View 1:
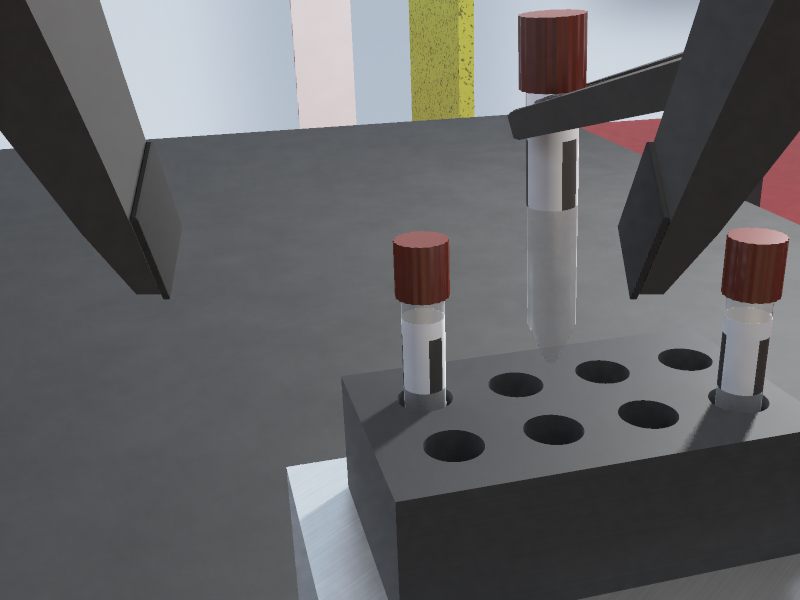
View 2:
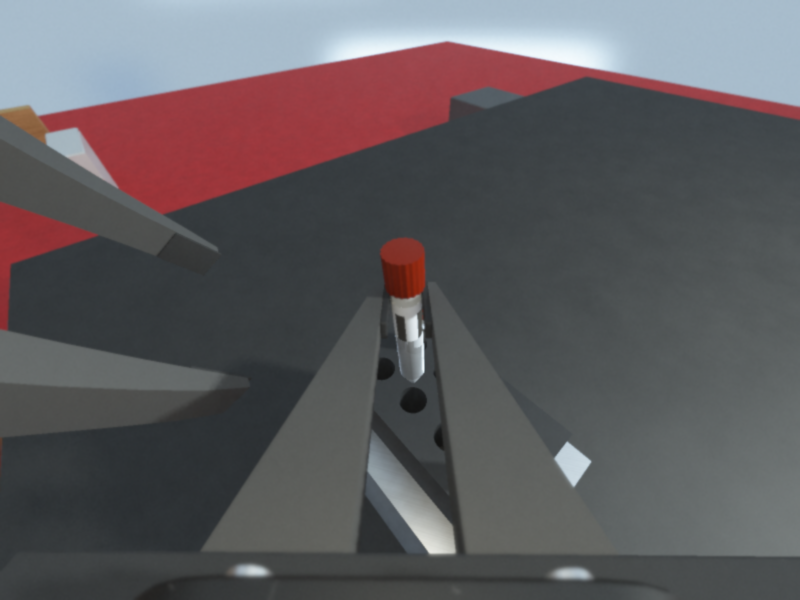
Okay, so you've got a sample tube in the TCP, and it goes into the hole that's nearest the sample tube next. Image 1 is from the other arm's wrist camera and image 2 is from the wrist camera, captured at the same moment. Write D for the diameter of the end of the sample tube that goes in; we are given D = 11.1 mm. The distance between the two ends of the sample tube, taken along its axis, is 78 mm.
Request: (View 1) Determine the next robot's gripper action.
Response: Swing the sample tube's tail end 2.9° further from the camera, pivoting on its bottom. Then slide it straight in.
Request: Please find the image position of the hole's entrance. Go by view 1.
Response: (553, 429)
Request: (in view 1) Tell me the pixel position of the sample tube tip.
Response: (551, 360)
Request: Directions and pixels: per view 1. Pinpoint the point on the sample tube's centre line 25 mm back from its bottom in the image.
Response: (551, 261)
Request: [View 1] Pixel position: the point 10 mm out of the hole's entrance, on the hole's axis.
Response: (554, 392)
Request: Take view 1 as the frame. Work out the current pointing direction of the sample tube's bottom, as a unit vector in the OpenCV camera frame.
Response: [0.07, 0.91, 0.40]
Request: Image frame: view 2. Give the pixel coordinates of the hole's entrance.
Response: (412, 399)
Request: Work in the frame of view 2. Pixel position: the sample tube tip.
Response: (413, 380)
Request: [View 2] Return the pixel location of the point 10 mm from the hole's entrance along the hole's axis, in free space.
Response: (413, 390)
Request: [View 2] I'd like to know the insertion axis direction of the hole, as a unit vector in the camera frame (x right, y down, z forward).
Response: [0.02, 0.69, 0.73]
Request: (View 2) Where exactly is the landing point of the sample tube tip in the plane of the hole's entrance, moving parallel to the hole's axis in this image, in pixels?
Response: (412, 397)
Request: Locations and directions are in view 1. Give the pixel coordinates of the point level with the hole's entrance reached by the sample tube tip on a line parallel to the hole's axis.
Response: (549, 428)
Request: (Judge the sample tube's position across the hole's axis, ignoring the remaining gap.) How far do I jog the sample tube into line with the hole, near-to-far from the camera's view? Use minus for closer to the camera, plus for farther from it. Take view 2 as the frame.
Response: -1 mm
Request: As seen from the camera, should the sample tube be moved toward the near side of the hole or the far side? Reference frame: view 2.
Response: near
